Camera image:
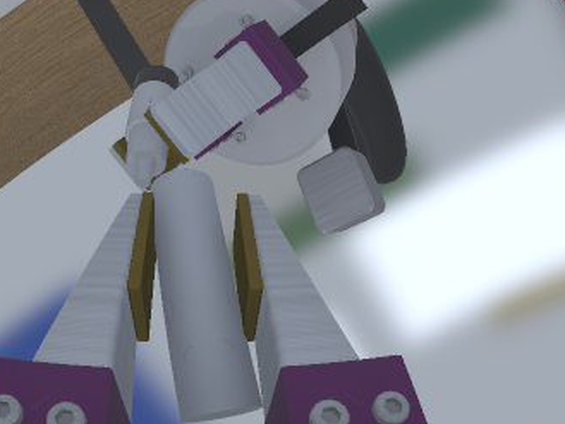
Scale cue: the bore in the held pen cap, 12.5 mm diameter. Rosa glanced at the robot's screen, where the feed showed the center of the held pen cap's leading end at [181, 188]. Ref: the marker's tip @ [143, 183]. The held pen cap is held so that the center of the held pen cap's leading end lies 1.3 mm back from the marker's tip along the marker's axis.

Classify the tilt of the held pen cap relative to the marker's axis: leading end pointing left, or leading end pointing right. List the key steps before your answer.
Leading end at [181, 188]
50 mm back along its center line: [219, 404]
If it were straight, that would be at [178, 406]
The difference has a component of 41.5 px right
At about 5.49 px/mm, that's 41.5 / 5.49 = 7.6 mm
Its rear end leans asin(7.6 / 50) = 9° that way, so its leading end points left
So: left
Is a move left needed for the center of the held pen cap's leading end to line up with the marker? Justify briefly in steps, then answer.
Leading end at [181, 188], marker at [143, 183]
Gap along the axis ≈ 1.3 mm
Pushed straight on, it lands at [181, 184]
Its miss has a component of 38.4 px right
Scale that way ≈ 4.16 px/mm
Offset = 38.4 / 4.16 = 9.2 mm
So: yes
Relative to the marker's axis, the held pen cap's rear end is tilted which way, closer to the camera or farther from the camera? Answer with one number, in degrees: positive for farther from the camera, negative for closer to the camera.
1
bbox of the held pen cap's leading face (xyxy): [149, 167, 212, 206]
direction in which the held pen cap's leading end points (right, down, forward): [-0.21, -0.79, 0.57]
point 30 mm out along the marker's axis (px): [132, 299]
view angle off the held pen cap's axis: 53 degrees
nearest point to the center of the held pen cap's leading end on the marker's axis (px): [142, 187]
